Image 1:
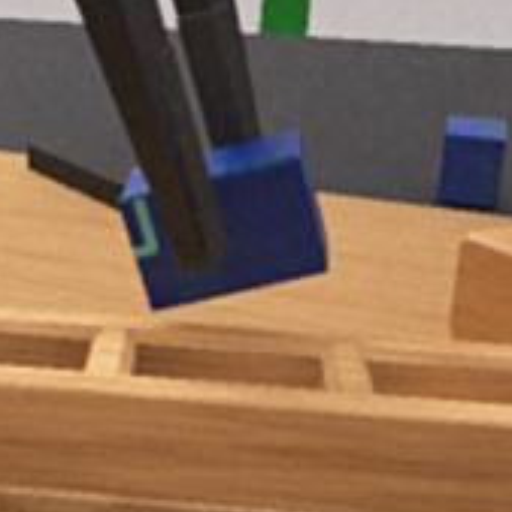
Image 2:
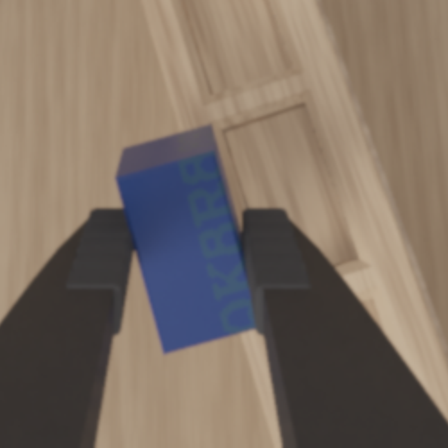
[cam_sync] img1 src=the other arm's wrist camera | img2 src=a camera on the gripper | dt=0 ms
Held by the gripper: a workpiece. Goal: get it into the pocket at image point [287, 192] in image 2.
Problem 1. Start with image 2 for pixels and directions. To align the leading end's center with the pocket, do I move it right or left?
Right
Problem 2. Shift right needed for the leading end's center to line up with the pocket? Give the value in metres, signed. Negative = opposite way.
0.019
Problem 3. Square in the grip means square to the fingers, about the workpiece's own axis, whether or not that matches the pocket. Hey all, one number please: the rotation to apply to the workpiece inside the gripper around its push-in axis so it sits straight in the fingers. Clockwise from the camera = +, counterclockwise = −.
15°
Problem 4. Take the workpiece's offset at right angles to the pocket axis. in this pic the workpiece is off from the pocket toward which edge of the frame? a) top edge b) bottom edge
b
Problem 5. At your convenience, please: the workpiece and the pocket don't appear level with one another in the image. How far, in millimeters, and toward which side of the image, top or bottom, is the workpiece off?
Toward the bottom, 4 mm
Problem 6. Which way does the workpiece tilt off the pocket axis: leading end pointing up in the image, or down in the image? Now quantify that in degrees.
Up, 18°
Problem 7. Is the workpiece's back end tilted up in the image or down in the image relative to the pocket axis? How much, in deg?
Down, 18°
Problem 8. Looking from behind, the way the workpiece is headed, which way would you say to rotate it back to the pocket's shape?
Counterclockwise.
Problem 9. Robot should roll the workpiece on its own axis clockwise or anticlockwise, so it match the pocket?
anticlockwise
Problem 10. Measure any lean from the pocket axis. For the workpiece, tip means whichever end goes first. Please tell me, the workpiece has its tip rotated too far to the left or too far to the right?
Too far to the left.
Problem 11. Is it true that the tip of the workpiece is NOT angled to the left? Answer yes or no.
no
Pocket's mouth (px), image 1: (228, 358)
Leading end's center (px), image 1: (241, 276)
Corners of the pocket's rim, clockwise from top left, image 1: (136, 332), (322, 346), (329, 386), (129, 371)
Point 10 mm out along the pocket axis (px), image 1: (233, 303)
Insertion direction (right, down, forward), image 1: [-0.03, 0.95, 0.32]
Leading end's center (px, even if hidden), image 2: (189, 213)
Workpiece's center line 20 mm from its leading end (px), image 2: (189, 249)
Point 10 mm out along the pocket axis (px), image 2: (285, 190)
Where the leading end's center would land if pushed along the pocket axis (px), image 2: (195, 213)
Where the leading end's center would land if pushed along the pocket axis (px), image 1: (237, 321)
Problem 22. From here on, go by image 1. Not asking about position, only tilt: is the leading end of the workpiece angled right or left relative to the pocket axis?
Right
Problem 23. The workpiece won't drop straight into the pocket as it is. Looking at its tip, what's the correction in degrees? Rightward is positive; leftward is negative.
-19°
